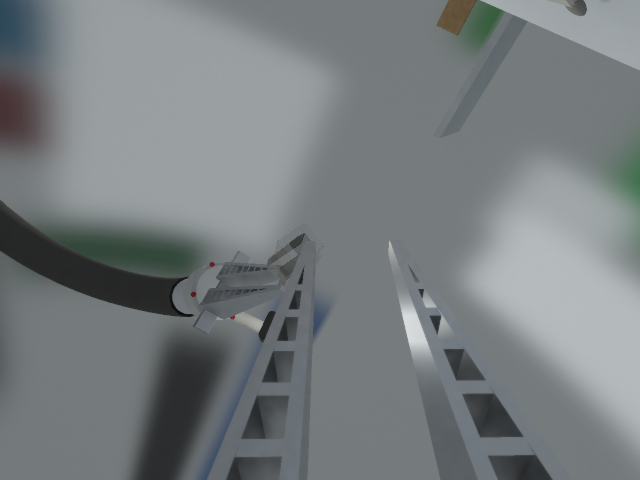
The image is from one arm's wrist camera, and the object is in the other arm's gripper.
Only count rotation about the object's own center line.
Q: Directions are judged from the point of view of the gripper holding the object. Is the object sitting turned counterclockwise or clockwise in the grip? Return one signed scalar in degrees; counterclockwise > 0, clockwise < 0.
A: 27.2

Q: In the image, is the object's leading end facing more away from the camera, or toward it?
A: Toward

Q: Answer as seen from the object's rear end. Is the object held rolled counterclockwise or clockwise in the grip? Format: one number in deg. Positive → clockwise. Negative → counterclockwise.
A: -27.2

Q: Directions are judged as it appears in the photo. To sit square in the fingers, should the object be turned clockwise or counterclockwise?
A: Counterclockwise
